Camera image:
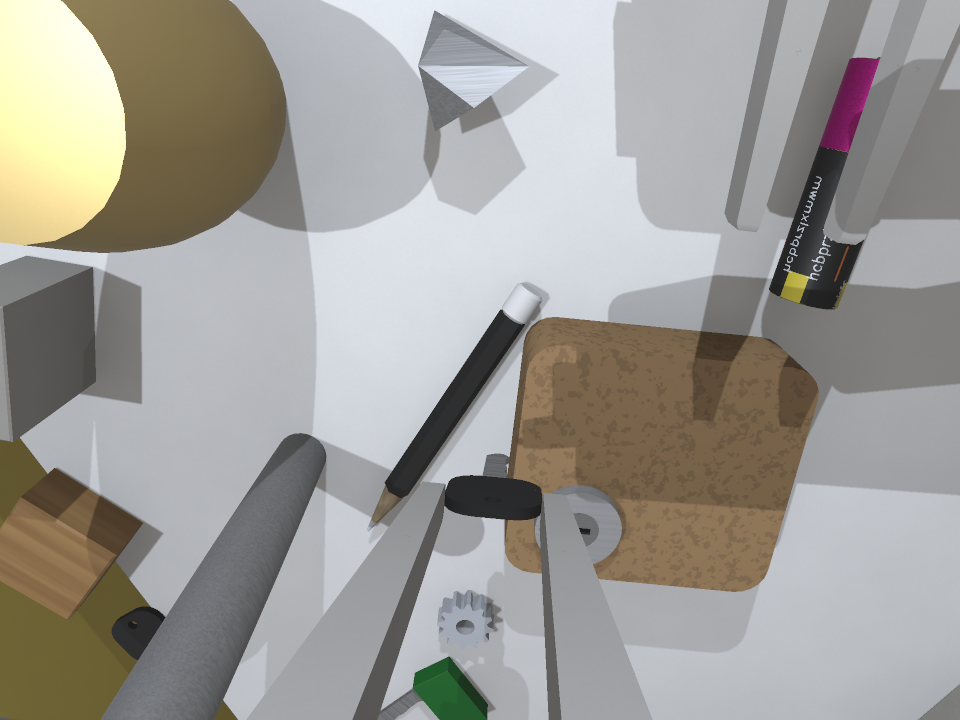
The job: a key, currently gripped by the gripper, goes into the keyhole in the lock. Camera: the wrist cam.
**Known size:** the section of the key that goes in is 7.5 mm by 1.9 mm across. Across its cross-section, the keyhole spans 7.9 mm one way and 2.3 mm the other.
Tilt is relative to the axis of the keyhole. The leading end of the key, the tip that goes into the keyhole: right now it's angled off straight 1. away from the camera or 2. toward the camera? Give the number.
1

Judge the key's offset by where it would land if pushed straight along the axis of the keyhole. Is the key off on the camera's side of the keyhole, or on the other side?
the camera's side

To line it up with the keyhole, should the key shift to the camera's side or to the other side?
the other side

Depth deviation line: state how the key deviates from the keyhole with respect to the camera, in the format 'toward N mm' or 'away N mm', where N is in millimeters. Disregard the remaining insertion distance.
toward 35.1 mm

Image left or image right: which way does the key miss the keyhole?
Image left

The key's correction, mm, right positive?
22.1 mm

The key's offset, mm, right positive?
-22.1 mm
